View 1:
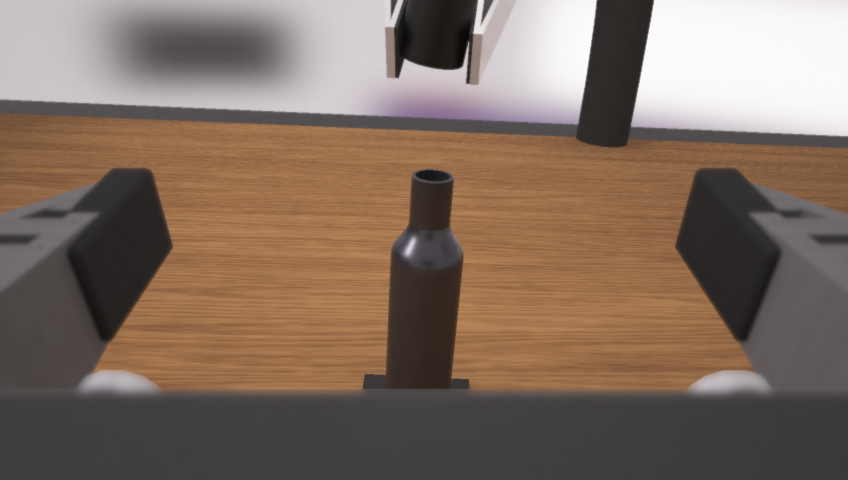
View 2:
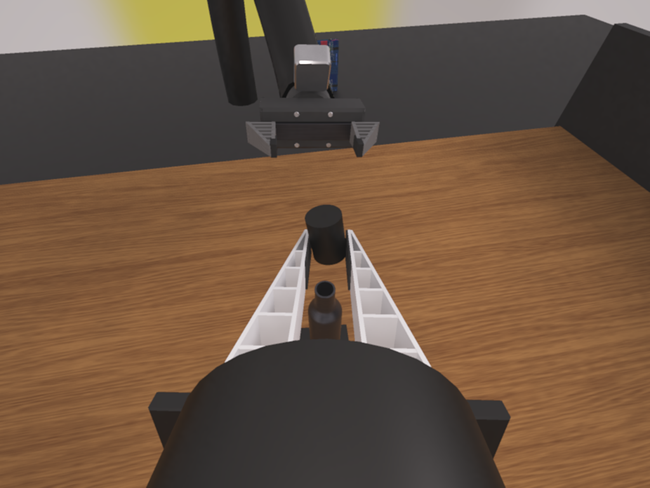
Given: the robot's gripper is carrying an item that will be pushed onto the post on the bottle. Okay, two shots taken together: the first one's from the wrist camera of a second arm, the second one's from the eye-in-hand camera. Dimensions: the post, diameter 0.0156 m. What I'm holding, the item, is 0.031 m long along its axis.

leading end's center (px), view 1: (431, 59)
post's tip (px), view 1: (432, 175)
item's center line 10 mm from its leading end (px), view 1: (437, 28)
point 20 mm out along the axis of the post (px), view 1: (436, 121)
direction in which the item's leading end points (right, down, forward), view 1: [-0.19, 0.83, 0.52]
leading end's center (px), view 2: (330, 253)
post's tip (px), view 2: (325, 289)
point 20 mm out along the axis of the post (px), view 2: (324, 273)
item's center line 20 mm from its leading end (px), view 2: (325, 229)
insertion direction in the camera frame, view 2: [0.01, 0.66, 0.75]
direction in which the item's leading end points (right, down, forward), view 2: [0.15, 0.73, 0.66]
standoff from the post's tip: 41 mm
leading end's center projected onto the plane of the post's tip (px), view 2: (329, 288)
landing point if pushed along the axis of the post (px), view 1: (423, 175)
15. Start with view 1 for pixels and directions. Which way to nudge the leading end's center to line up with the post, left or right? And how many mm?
3 mm right
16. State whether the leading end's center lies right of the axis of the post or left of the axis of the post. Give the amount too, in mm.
3 mm left
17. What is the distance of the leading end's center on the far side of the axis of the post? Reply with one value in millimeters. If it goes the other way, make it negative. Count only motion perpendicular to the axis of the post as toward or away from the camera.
-1
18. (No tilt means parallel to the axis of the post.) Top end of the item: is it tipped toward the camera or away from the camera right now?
toward
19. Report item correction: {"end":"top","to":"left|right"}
{"end":"top","to":"left"}
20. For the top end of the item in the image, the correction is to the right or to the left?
left
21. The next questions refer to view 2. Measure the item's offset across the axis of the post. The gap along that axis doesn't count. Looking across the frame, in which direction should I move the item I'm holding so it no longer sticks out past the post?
To the left.
